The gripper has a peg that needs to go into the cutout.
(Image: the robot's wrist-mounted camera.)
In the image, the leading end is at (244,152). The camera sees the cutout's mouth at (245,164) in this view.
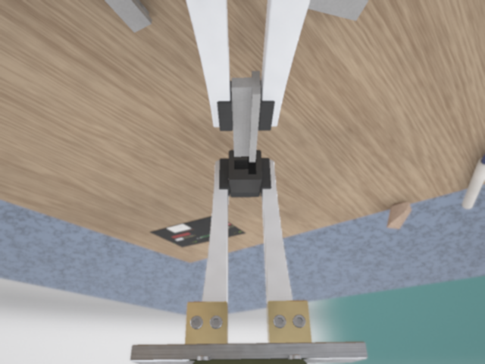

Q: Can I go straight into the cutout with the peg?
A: Yes. It's lined up and straight, so slide it straight in.

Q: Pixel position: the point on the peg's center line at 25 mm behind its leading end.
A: (245,123)

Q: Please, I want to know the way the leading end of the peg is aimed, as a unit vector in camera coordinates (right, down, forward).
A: [0.00, 0.40, 0.92]

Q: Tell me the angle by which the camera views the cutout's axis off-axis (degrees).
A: 26 deg

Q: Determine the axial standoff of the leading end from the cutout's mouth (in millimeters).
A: 11.8 mm

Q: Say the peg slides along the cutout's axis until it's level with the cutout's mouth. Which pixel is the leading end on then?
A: (244,163)

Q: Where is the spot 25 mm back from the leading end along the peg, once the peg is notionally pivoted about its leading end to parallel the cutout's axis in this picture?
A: (245,123)

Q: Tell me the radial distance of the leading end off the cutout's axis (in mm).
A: 0.6 mm

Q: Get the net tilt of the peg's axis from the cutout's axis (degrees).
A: 0 deg
